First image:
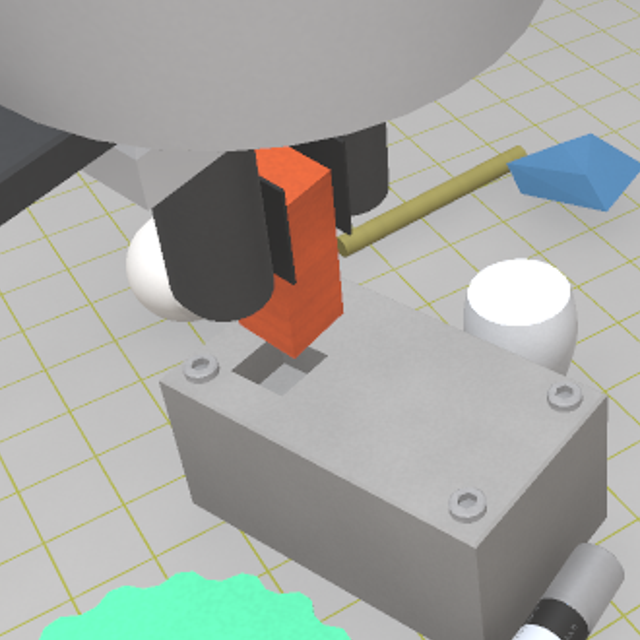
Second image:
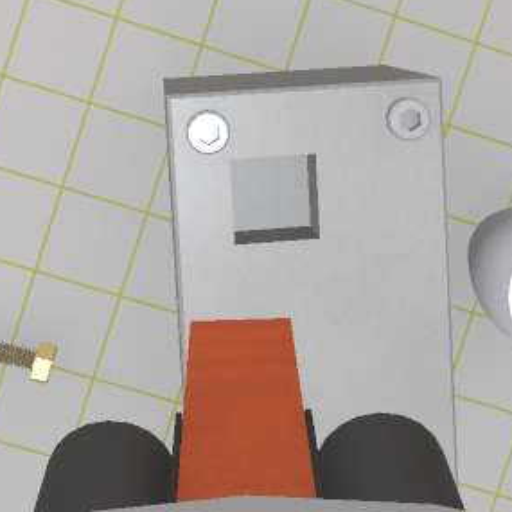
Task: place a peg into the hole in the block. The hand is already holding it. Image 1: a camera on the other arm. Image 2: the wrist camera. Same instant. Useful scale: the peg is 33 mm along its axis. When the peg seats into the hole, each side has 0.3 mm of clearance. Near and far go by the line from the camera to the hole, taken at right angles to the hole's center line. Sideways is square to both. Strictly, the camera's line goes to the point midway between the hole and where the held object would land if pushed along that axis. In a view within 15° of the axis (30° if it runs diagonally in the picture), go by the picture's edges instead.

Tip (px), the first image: (291, 318)
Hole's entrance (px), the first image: (279, 363)
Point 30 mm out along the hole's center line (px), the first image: (253, 233)
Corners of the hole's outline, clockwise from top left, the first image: (230, 370), (278, 331), (328, 355), (281, 396)
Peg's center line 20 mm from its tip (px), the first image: (280, 234)
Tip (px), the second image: (241, 365)
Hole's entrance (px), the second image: (275, 199)
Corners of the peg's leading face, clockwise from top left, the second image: (190, 321), (290, 317), (292, 408), (194, 411)
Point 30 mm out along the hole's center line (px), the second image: (310, 252)
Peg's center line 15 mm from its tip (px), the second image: (244, 440)
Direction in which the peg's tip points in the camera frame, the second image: [0.01, -0.21, 0.98]
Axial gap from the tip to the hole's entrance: 24 mm
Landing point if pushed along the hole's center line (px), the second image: (225, 303)
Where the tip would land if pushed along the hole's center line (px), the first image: (311, 421)
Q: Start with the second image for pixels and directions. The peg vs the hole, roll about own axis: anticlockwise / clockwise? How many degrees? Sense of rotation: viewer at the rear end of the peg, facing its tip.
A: 1° clockwise
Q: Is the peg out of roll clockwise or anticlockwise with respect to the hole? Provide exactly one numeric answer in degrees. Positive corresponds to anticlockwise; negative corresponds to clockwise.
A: -1
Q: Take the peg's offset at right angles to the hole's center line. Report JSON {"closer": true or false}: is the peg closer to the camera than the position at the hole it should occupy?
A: {"closer": false}
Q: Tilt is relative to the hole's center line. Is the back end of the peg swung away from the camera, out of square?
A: Yes
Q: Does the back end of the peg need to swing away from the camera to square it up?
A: No
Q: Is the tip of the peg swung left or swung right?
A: It's swung right.
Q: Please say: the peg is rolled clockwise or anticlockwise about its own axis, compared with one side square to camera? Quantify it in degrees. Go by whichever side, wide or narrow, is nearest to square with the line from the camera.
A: 0°
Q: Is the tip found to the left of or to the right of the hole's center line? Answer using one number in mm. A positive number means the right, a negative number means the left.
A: -12
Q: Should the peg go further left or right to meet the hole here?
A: right
